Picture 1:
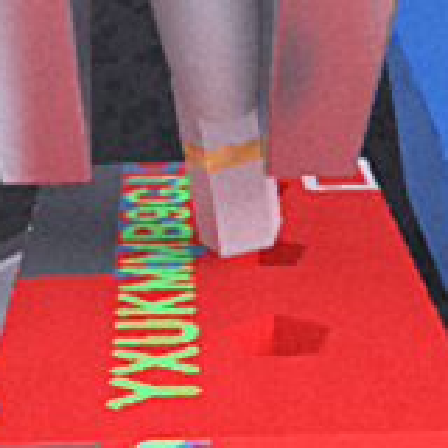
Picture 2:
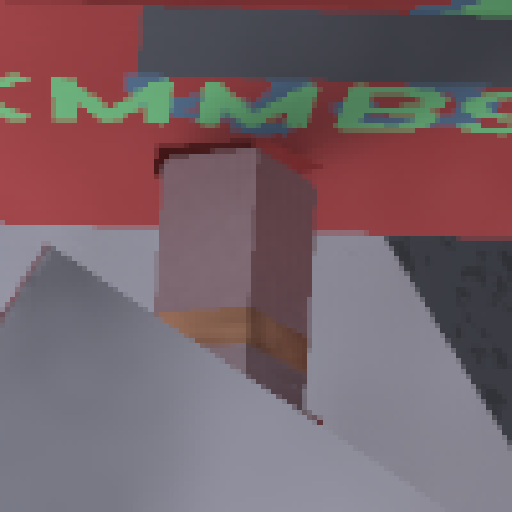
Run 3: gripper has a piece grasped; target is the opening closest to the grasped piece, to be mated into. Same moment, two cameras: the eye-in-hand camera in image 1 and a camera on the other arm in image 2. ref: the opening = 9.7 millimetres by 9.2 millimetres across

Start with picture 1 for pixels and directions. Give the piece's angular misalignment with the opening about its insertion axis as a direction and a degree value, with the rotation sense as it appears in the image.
anticlockwise 6 deg
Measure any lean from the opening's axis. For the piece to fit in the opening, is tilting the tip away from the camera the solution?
No
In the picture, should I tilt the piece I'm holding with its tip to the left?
Yes
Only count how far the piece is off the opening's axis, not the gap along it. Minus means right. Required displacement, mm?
-2.0 mm
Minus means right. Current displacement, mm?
2.0 mm
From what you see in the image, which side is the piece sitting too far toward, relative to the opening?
The left
